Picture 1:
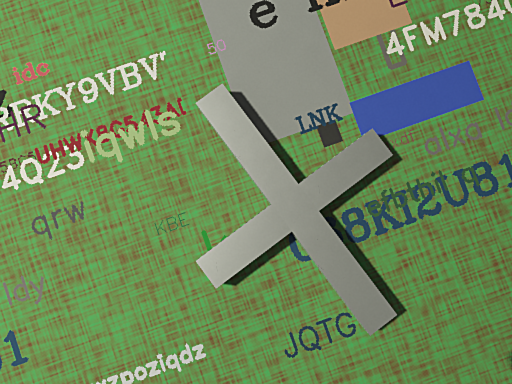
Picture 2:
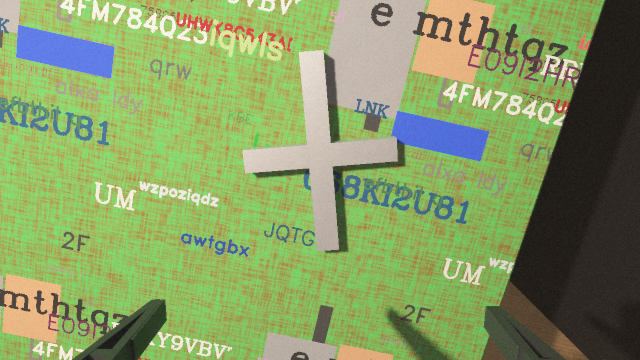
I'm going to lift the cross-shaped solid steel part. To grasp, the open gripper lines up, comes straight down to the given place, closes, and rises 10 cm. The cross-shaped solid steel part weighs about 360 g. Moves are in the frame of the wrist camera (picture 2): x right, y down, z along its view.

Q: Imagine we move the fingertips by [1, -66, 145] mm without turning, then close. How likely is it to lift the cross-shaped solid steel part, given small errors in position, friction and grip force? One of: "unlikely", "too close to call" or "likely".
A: unlikely

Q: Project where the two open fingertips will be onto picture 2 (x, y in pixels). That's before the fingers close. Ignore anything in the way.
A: [248, 149] and [400, 151]

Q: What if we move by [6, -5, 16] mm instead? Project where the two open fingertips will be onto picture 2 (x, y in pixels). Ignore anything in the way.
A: [197, 282] and [481, 287]

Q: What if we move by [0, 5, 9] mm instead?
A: [174, 315] and [473, 322]

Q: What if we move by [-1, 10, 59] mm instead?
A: [212, 289] and [432, 294]

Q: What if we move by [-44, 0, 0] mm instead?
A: [36, 309] and [353, 316]

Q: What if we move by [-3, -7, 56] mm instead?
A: [205, 257] and [429, 262]

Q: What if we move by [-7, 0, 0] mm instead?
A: [144, 309] and [462, 316]

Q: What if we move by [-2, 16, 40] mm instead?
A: [196, 316] and [441, 321]
